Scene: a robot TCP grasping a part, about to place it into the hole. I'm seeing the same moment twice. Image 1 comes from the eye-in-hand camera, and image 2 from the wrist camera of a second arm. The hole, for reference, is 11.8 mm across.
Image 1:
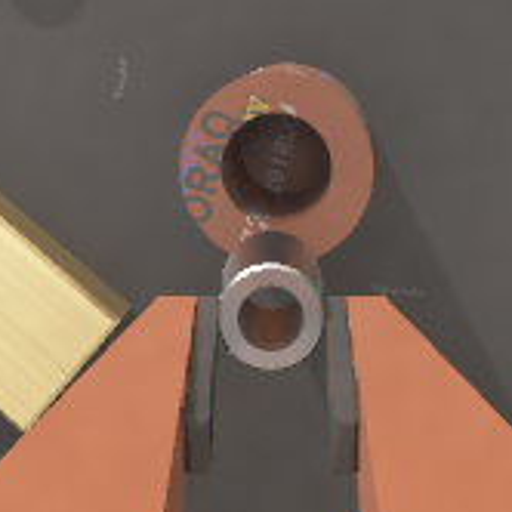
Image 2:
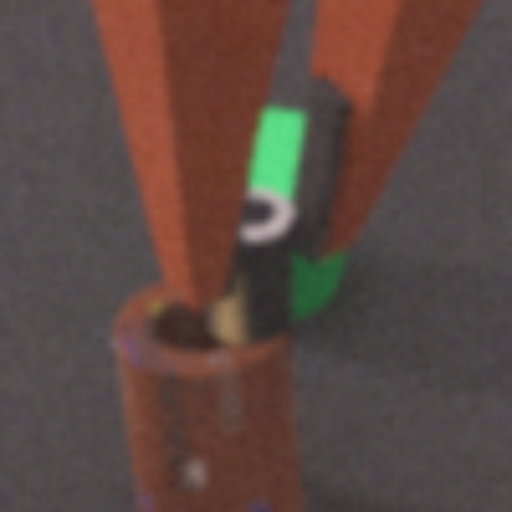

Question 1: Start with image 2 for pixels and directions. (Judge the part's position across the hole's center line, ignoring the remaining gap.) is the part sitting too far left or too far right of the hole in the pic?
too far right
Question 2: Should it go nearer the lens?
No
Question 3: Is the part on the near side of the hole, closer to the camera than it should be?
Yes
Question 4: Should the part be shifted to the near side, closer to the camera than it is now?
No
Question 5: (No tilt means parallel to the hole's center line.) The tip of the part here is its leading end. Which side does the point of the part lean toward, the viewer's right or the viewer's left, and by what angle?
The viewer's left, 4°
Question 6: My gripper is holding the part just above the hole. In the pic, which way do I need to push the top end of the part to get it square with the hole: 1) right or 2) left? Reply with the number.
2
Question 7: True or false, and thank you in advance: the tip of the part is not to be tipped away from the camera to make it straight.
True
